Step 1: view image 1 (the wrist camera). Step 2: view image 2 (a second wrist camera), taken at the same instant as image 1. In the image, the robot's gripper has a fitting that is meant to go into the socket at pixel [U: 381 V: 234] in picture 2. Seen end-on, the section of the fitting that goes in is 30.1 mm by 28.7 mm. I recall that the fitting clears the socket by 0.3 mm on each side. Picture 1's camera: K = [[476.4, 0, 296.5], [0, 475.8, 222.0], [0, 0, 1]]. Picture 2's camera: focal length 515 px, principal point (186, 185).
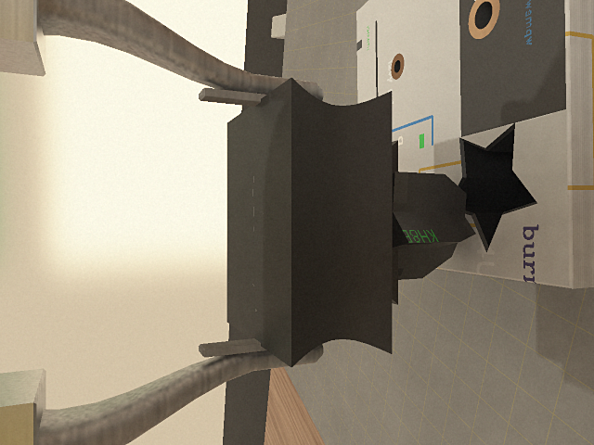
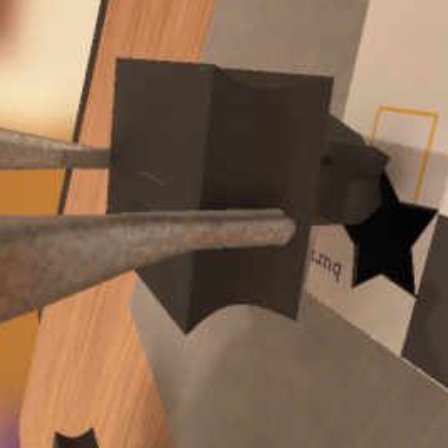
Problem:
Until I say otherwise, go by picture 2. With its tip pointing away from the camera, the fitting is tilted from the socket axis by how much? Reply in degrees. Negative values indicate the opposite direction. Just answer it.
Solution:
0
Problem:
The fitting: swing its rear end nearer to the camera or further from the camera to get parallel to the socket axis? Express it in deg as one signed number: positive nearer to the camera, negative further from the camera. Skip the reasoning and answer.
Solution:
0
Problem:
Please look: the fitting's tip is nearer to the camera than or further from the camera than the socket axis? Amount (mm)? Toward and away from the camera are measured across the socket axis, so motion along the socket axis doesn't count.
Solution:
further, 7.0 mm
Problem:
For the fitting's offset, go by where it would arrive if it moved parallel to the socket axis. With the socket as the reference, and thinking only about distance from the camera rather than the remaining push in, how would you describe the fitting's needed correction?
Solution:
Closer to the camera
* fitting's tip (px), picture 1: (451, 222)
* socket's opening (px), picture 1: (485, 185)
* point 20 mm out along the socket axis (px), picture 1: (421, 184)
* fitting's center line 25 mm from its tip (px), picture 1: (379, 222)
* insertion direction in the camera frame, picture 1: [0.94, -0.01, 0.33]
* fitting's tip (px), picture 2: (363, 173)
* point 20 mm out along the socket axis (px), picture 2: (317, 230)
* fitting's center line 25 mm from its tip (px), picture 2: (283, 173)
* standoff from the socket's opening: 0.9 mm
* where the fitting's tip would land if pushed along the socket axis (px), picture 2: (366, 174)
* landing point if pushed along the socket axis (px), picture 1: (454, 222)
